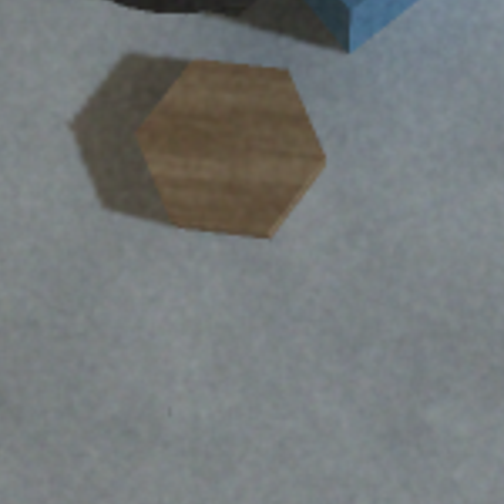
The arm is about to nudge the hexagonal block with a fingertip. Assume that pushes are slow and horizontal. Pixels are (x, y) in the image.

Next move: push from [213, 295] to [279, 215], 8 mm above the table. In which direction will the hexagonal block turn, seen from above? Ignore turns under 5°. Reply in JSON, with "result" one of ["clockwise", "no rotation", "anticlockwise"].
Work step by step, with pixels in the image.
In the image, it goes mostly up.
The center of mass is at [232, 150].
The push's line passes right of the center of mass.
Pushing up, right of the center of mass, turns it counterclockwise.
Answer: {"result": "anticlockwise"}
